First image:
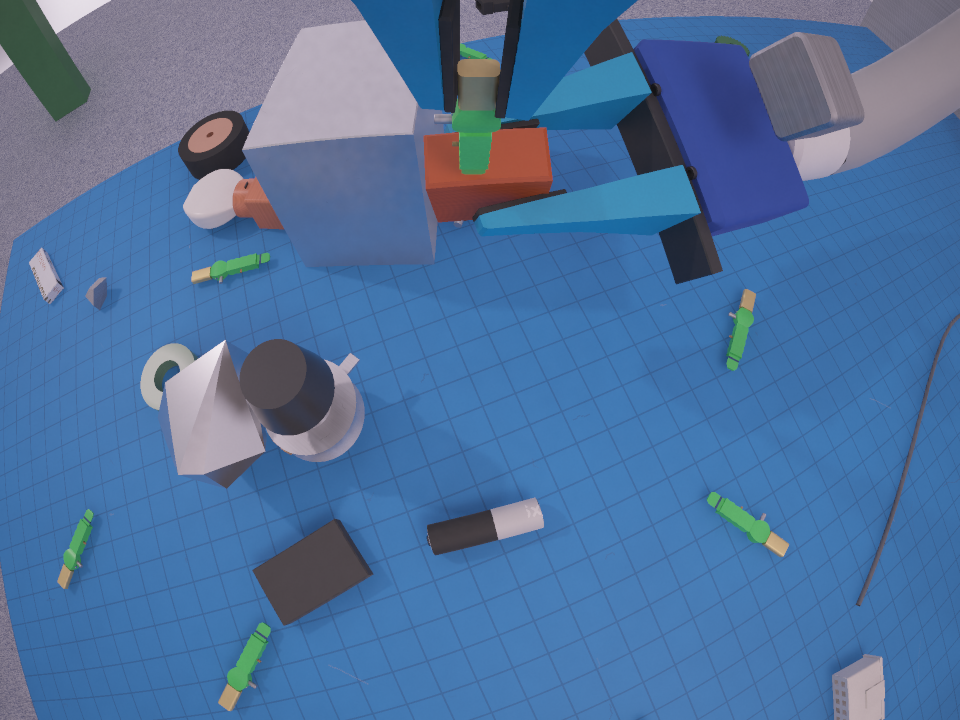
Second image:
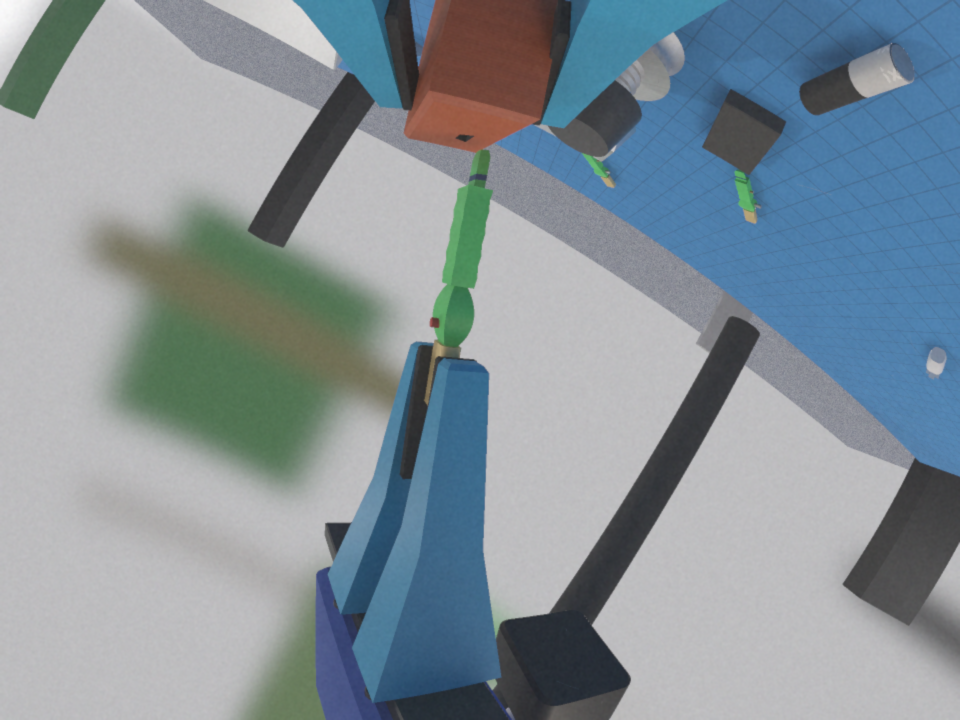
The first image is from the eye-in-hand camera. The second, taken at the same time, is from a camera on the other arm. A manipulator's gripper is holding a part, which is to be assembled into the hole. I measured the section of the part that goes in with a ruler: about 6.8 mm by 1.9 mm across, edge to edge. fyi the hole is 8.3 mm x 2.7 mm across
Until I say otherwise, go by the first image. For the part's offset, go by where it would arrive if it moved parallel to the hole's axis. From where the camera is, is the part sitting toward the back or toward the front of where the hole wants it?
front
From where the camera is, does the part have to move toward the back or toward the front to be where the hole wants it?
back
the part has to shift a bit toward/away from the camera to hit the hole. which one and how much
away, 4.3 mm
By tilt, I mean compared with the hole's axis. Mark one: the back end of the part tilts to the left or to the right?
right
